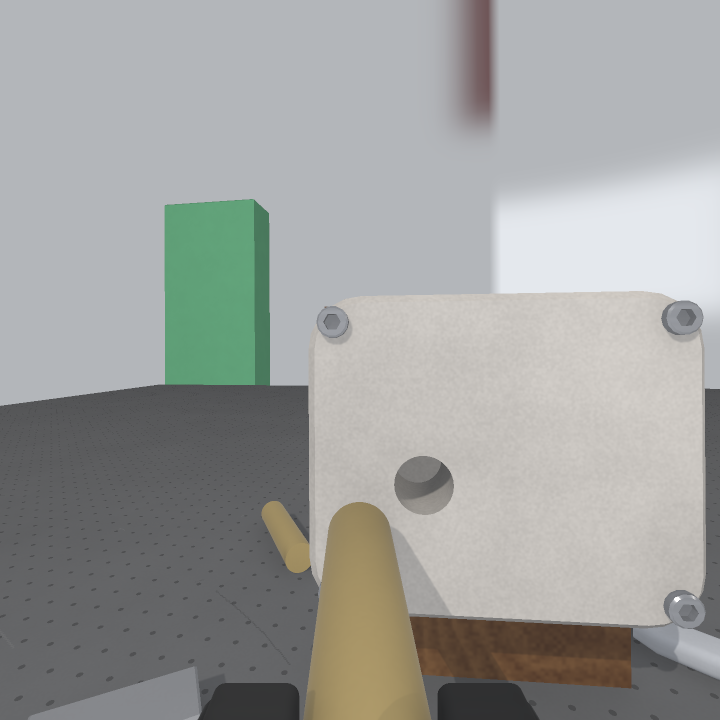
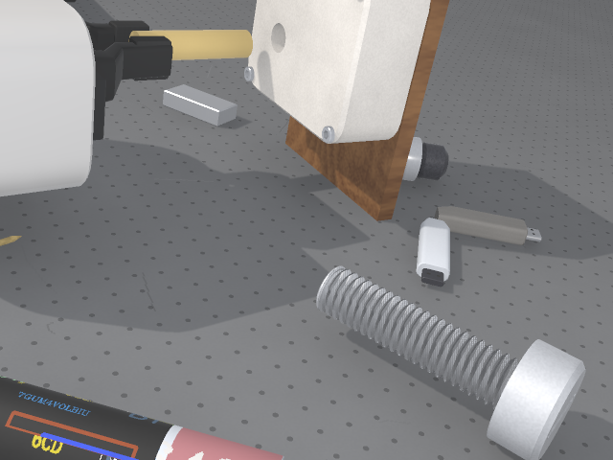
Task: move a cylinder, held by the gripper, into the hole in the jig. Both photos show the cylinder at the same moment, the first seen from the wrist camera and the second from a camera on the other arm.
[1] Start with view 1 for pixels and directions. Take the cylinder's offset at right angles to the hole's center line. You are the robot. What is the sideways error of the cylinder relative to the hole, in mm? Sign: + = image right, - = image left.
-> -12 mm
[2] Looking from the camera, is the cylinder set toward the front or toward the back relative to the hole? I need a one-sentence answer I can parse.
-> It is set toward the back.
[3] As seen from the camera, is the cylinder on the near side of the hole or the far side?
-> far
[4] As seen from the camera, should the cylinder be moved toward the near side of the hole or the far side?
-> near
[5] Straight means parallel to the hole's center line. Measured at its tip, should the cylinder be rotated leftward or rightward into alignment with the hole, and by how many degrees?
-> Rightward, 5°
